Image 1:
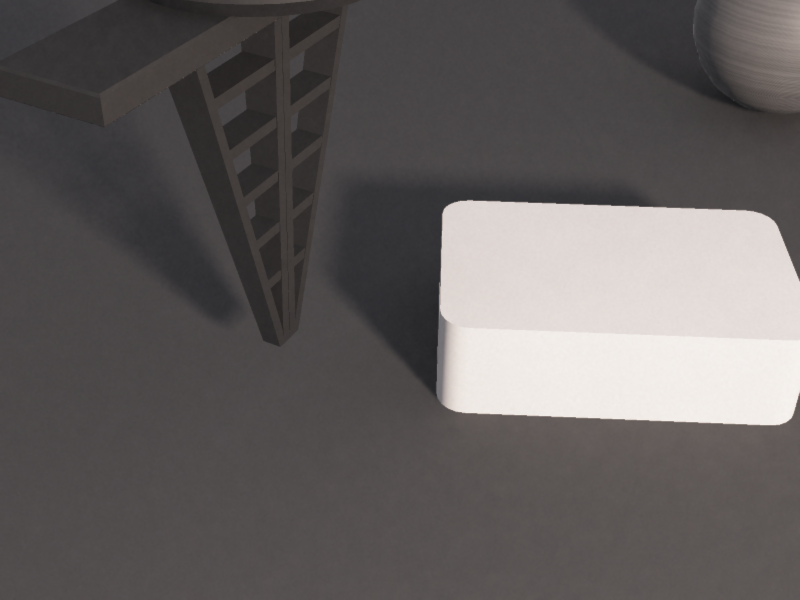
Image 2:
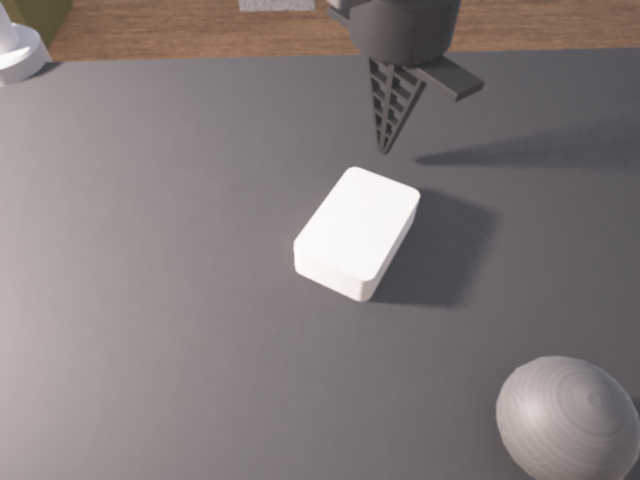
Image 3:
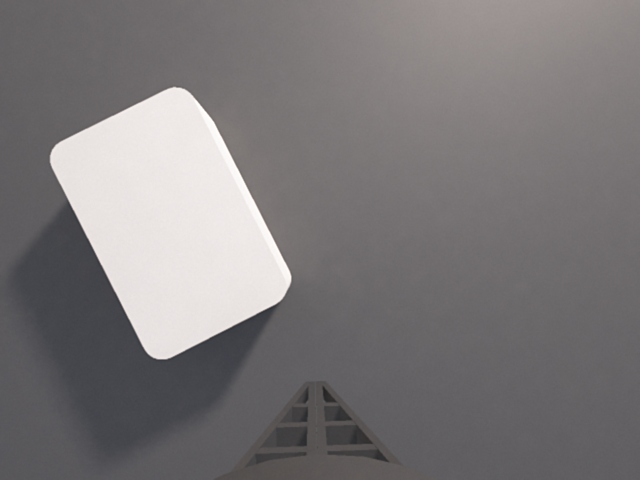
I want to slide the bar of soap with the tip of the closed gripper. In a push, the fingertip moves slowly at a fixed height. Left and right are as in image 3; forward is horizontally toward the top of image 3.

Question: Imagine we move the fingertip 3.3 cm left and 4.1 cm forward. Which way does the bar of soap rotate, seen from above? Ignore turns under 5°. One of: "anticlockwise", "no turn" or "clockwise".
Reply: no turn

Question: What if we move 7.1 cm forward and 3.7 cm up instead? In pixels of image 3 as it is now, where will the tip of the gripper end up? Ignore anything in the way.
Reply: (316, 202)

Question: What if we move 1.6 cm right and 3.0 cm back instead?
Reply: (354, 461)
